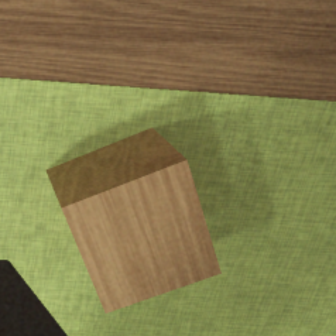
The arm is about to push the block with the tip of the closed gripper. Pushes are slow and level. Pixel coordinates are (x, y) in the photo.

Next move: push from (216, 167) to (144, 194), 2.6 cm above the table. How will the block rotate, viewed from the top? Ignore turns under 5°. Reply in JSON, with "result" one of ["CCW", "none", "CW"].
{"result": "CCW"}
